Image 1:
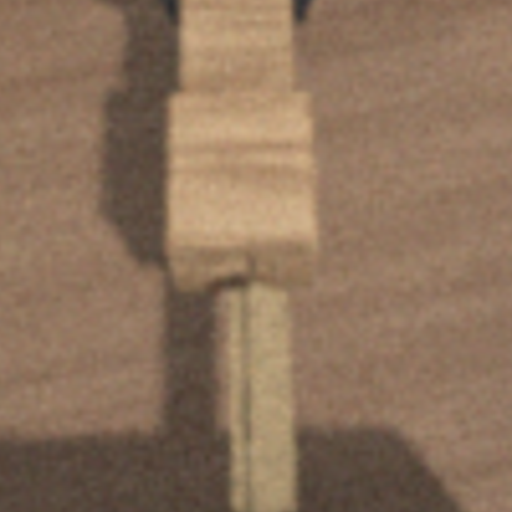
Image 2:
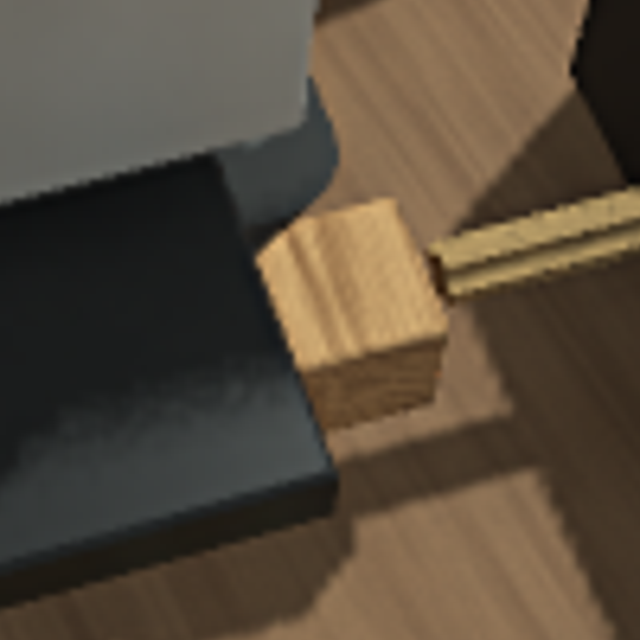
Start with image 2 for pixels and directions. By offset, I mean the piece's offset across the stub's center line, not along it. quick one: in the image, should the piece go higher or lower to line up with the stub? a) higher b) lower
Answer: a
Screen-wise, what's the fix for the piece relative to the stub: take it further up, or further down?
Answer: Take it further up on the screen.
